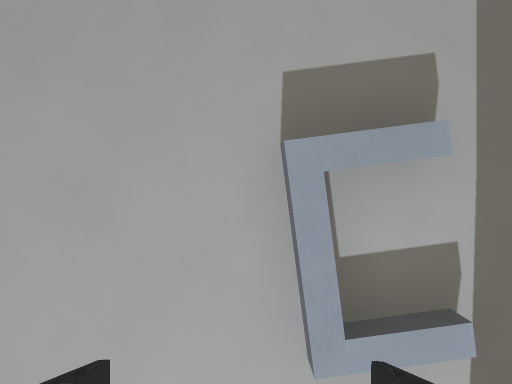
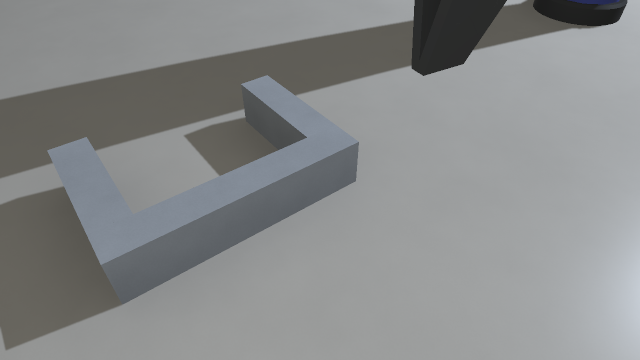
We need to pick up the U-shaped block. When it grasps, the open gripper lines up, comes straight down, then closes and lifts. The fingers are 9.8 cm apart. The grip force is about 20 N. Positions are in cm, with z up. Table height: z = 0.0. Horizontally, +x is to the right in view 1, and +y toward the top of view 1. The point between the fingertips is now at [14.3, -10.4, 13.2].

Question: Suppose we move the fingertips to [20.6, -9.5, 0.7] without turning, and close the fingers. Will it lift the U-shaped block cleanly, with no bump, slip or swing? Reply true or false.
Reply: true

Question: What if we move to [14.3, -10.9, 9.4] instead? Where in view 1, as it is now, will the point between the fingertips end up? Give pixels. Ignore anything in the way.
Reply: [242, 352]
